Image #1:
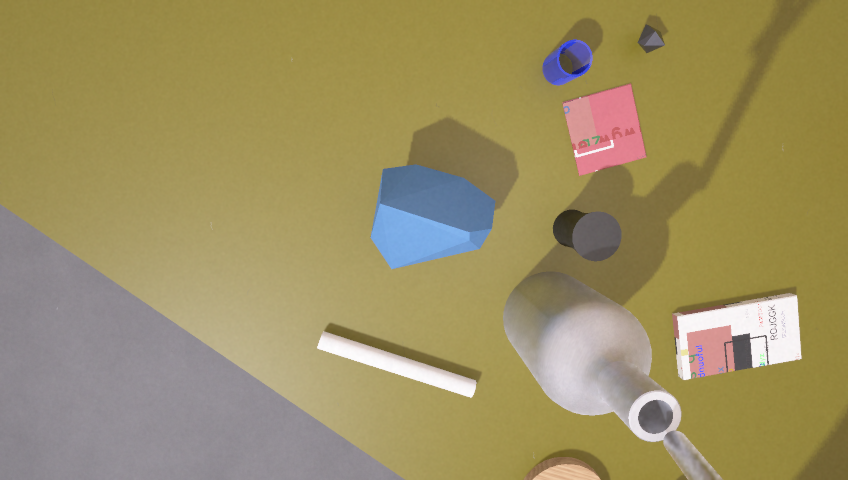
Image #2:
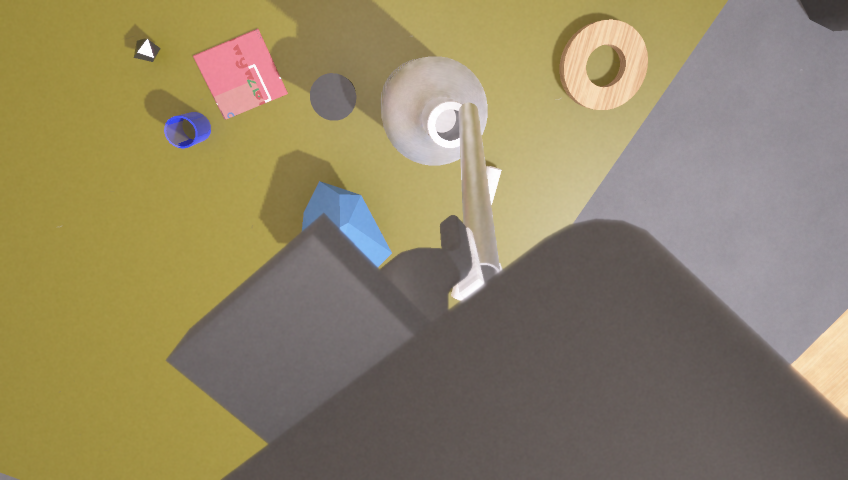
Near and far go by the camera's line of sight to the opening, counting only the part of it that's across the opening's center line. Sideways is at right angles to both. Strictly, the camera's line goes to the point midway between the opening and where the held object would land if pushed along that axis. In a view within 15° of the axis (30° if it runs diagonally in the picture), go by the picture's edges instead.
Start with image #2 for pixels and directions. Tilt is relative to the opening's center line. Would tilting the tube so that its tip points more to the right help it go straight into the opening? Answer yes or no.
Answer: no
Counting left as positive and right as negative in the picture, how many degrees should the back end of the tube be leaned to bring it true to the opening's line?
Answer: -7°
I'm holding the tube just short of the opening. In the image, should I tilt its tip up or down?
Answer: Down
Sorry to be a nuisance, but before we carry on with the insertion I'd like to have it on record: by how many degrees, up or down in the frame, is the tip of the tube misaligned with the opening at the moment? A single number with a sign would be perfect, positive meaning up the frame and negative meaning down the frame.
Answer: +15°
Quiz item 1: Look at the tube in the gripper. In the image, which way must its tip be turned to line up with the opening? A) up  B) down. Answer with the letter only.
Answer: B
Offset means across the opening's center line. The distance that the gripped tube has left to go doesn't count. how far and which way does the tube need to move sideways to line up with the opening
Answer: 6.3 mm left
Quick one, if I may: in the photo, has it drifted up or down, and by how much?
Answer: Up, 5.5 mm
